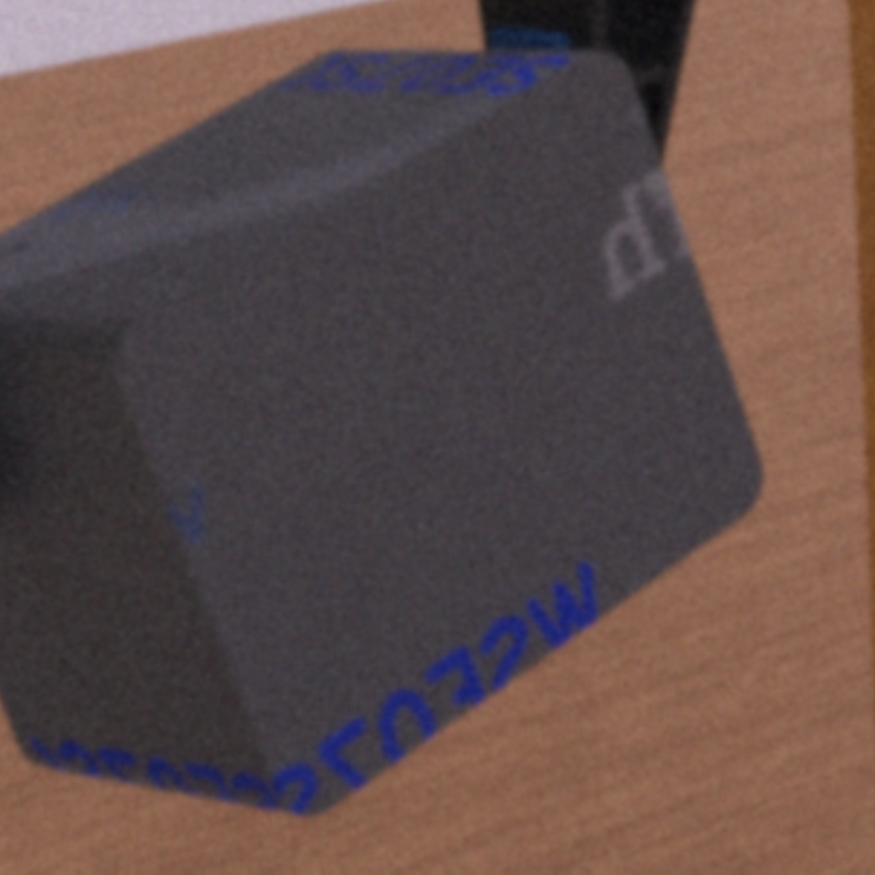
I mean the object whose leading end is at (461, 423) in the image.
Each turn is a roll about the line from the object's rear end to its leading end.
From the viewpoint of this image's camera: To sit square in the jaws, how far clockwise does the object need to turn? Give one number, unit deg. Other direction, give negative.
15.0
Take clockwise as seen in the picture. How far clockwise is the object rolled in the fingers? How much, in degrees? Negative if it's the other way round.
-15.0
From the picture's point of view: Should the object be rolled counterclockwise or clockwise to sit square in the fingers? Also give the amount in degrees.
15.0° clockwise
